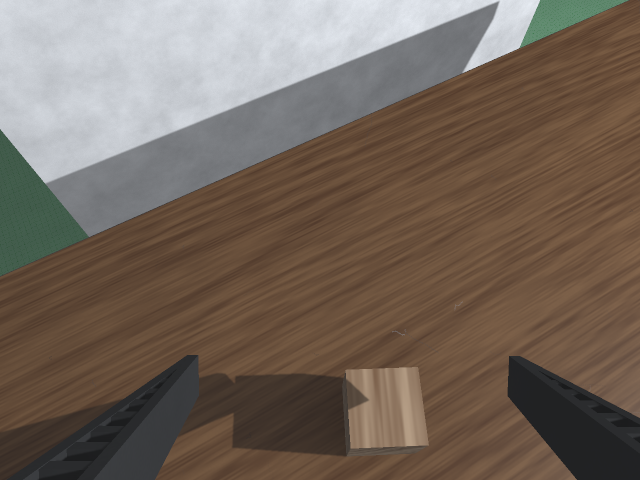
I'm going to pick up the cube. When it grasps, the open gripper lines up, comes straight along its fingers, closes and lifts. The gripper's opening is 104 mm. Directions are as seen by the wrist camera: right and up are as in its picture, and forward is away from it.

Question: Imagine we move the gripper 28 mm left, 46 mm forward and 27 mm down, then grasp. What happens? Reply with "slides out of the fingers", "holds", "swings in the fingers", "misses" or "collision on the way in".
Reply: collision on the way in

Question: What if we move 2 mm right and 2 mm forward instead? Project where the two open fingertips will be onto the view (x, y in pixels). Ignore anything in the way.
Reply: [206, 373] and [511, 374]

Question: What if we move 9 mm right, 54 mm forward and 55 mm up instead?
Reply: [249, 218] and [482, 219]

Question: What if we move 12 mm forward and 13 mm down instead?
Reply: [206, 403] and [495, 404]

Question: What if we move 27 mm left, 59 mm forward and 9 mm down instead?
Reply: [172, 359] and [399, 360]

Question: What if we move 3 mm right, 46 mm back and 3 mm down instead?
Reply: [163, 441] and [594, 442]

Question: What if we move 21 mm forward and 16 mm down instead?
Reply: [212, 401] and [487, 401]

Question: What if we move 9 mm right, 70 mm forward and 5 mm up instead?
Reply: [253, 324] and [471, 325]

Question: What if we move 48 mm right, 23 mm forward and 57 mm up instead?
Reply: [340, 208] and [610, 209]
